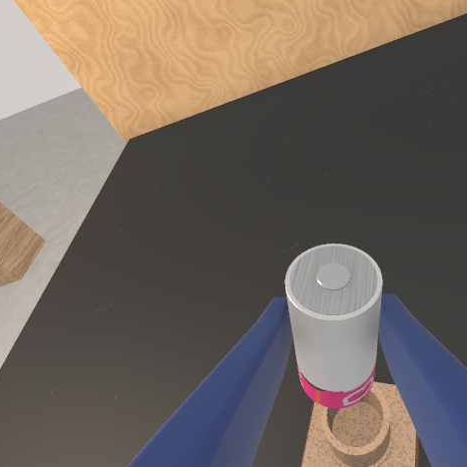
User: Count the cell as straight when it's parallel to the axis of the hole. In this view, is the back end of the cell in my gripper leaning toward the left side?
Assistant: No
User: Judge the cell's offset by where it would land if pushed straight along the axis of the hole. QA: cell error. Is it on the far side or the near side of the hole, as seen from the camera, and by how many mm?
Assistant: Near side, 7 mm
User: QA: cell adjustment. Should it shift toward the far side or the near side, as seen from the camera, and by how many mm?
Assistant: Far side, 7 mm
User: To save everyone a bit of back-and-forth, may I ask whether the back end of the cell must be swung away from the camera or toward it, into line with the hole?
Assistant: Toward
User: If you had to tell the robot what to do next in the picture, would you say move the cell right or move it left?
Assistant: I'd say move it right.
